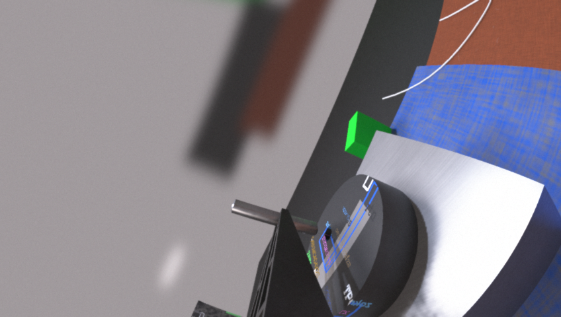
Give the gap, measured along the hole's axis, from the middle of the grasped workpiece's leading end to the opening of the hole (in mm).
10.4 mm

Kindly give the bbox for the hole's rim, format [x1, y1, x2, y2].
[324, 226, 331, 241]

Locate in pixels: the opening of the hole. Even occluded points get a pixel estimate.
(327, 233)

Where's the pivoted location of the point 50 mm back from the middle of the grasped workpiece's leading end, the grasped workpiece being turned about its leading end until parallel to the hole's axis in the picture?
(250, 204)

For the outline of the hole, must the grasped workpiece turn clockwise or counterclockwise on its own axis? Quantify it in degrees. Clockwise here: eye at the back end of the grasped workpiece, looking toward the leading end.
Can't tell exactly from this view: somewhere between 18° clockwise and 10° counterclockwise. A closer look or another angle would help.

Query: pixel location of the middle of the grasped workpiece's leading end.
(315, 229)

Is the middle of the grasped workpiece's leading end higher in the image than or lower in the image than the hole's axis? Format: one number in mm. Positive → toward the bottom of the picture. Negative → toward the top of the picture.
-0.3

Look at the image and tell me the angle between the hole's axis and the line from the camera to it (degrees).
68°

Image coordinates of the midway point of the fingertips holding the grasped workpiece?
(281, 217)

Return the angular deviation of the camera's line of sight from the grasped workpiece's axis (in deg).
71°

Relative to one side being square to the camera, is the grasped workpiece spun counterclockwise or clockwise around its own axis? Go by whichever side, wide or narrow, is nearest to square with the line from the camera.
clockwise

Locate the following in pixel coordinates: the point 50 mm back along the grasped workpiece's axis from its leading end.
(248, 210)

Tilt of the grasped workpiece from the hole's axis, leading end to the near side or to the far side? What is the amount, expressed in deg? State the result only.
far side, 1°
